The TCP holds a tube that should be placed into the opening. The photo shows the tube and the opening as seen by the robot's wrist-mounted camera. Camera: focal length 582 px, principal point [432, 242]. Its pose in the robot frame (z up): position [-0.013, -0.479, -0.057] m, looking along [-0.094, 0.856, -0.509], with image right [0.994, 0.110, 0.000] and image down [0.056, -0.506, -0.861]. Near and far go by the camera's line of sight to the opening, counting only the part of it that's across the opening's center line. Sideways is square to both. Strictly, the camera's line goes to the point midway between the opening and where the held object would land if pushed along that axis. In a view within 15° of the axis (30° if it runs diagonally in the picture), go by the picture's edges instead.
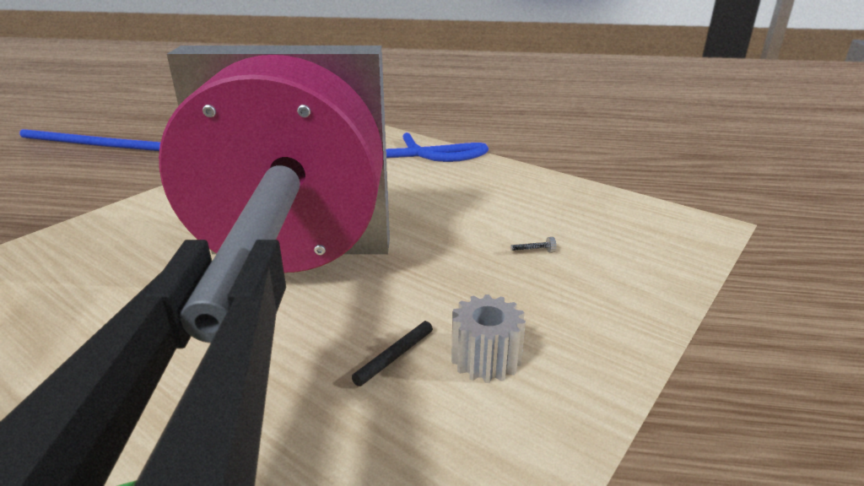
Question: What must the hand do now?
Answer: Move the tube 0.8 mm towards the camera. Then push it straight in.
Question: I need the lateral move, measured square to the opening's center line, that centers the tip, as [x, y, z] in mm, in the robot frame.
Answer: [0.7, 0.1, 0.6]
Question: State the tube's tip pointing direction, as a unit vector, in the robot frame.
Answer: [-0.11, 0.99, 0.00]
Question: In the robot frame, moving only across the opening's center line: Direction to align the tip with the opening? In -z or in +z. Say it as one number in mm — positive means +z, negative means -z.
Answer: 0.6
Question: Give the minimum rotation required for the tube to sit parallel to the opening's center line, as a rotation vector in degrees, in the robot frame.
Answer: [0, 0, 0]
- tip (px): [281, 182]
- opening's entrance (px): [287, 173]
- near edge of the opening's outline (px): [294, 159]
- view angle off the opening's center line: 27 degrees
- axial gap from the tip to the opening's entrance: 6.4 mm
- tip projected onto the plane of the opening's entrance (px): [285, 174]
